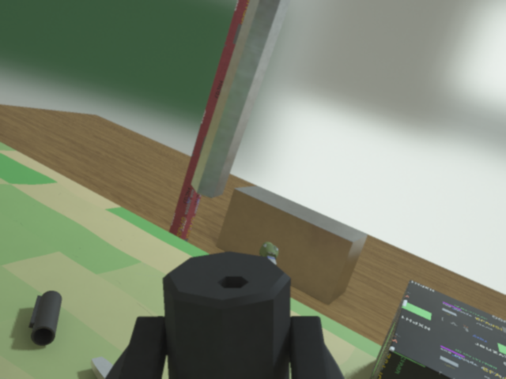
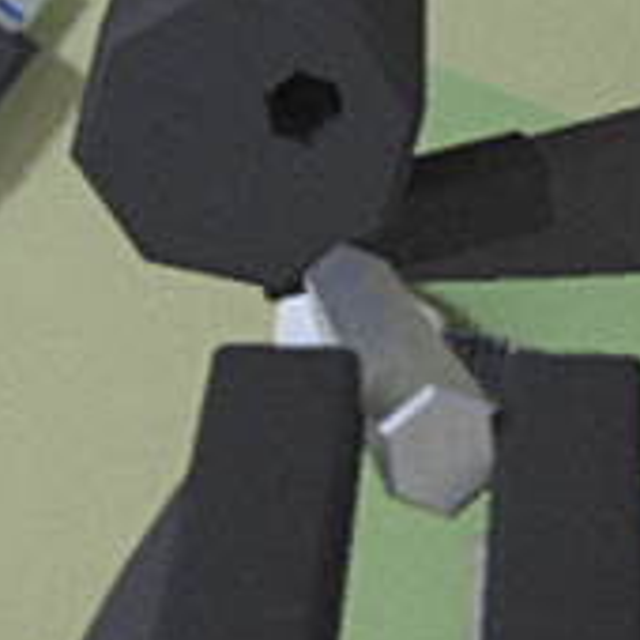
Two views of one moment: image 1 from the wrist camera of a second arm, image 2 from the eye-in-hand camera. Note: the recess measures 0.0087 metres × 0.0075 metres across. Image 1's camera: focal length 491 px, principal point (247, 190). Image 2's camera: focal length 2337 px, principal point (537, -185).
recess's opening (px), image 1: (233, 282)
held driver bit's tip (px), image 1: (206, 191)
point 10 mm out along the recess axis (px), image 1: (232, 247)
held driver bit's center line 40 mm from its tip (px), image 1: (259, 33)
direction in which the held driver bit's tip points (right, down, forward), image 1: [-0.32, 0.86, 0.39]
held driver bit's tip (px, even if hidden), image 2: (347, 288)
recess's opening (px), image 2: (304, 109)
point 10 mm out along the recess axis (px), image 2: (299, 153)
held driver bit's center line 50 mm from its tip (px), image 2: (404, 388)
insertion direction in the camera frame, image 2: [-0.05, -0.30, 0.95]
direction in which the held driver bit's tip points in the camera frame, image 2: [-0.16, 0.06, 0.99]
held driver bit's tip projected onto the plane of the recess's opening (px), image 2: (355, 157)
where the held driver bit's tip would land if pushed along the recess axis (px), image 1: (209, 289)
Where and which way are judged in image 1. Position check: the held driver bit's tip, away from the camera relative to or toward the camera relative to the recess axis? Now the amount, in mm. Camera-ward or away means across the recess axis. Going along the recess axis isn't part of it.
toward, 3.8 mm
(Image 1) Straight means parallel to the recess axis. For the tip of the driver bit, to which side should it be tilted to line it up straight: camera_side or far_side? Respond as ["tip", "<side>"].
["tip", "camera_side"]
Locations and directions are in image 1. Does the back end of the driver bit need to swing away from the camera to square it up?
Yes
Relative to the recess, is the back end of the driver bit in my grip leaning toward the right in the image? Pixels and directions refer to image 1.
Yes
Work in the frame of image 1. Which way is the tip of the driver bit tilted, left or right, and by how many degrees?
Left, 19 degrees
